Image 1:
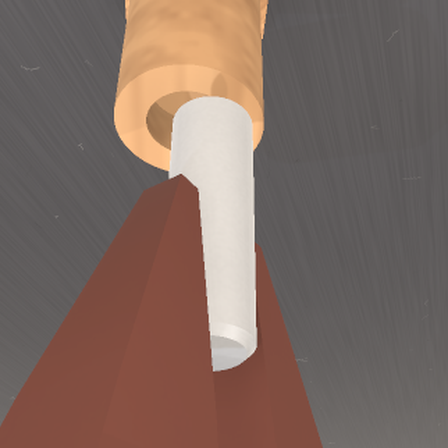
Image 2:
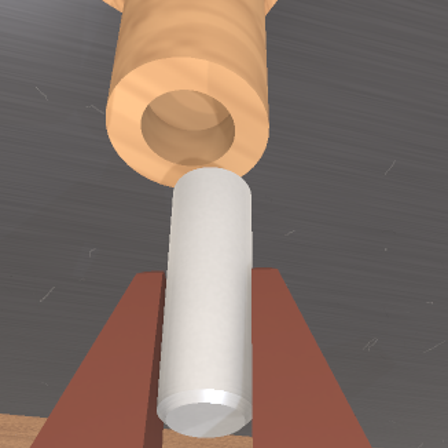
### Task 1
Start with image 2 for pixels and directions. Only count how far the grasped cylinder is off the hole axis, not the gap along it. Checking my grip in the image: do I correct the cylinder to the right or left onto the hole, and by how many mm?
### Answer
Left, 4.7 mm
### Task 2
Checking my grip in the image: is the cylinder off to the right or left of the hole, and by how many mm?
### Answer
Right, 4.7 mm
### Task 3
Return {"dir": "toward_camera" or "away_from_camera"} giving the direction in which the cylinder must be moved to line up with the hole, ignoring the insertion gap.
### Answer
{"dir": "toward_camera"}
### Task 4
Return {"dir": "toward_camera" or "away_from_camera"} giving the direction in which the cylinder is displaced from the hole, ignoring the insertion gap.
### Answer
{"dir": "away_from_camera"}
